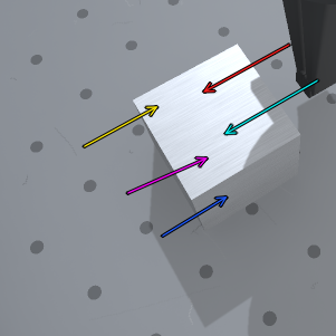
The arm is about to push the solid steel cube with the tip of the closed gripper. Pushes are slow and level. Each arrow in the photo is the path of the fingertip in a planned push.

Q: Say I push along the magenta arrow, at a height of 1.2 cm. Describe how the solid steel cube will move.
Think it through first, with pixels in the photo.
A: The push goes from (127, 193) to (206, 158).
In the photo, it goes mostly right.
The center of mass is at (220, 139). Projected to the push's height, it's at (223, 150).
The push's line passes through the center of mass.
Pushing right, through the center of mass, slides it with almost no turn.
Answer: It slides along with almost no turn.
